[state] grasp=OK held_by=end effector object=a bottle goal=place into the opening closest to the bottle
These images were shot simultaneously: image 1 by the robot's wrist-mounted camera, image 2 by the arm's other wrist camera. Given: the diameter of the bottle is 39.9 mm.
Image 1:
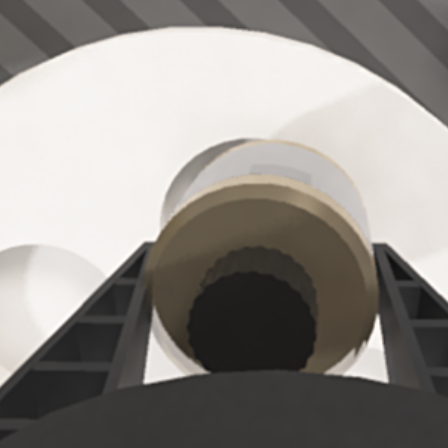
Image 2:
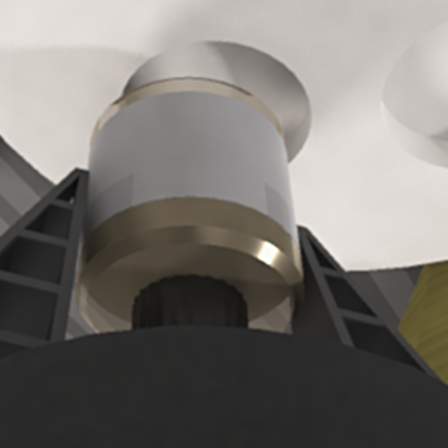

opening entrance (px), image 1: [250, 228]
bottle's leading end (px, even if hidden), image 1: [273, 230]
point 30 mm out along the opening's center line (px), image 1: [249, 276]
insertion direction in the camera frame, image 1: [0.05, -0.30, 0.95]
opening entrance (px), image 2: [213, 120]
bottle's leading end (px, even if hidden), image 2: [186, 145]
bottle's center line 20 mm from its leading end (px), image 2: [187, 219]
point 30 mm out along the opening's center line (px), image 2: [206, 225]
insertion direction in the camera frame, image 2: [0.11, -0.70, 0.71]
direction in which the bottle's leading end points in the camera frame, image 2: [0.03, -0.72, 0.69]
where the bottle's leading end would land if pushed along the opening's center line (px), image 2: [188, 121]
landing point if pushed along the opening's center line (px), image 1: [272, 219]

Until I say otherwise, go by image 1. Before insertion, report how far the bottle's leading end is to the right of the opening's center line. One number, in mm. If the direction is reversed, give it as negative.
5

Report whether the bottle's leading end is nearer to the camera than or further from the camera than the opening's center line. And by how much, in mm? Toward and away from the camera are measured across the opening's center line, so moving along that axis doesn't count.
2 mm nearer

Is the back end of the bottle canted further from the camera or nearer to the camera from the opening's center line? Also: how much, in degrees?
1° nearer

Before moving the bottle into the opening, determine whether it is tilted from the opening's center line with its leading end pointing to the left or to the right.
right
